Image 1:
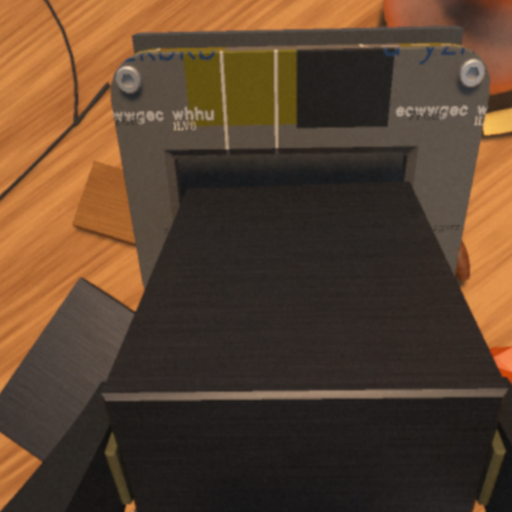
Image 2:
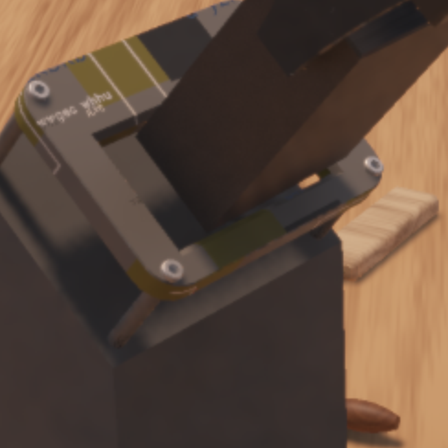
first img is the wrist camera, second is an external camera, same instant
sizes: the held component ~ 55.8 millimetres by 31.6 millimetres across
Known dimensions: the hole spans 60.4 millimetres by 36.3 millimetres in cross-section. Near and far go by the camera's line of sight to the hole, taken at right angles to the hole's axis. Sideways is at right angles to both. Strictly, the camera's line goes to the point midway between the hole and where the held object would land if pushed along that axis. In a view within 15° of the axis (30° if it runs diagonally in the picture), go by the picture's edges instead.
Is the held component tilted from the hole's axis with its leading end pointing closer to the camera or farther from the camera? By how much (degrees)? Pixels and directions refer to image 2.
1° farther

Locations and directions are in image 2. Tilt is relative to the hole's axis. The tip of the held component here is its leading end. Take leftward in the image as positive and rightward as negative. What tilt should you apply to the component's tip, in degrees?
-2°

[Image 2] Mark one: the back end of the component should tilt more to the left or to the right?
left

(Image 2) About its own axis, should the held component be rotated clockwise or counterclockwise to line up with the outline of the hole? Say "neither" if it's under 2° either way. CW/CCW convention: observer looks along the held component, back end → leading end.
neither

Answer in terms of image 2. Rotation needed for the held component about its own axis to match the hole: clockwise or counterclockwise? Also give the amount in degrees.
1° clockwise

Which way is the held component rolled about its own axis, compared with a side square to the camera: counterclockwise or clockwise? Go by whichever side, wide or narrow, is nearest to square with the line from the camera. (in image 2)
Clockwise

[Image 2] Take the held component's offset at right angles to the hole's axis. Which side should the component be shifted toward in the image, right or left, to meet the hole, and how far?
Left, 3.5 mm

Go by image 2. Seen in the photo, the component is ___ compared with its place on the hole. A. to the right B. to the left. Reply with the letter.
A
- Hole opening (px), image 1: [290, 224]
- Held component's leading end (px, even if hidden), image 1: [298, 242]
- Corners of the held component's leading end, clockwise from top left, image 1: [190, 190], [405, 183], [394, 288], [204, 292]
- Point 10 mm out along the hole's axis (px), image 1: [290, 238]
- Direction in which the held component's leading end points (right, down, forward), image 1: [0.03, -0.61, 0.79]
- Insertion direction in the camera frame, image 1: [0.02, -0.58, 0.81]
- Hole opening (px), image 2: [221, 154]
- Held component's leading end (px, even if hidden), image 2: [242, 149]
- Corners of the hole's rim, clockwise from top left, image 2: [100, 137], [257, 69], [335, 169], [182, 247]
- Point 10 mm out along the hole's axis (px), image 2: [238, 132]
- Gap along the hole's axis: 5.2 mm
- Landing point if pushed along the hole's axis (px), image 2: [233, 160]
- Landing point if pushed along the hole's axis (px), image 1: [297, 234]
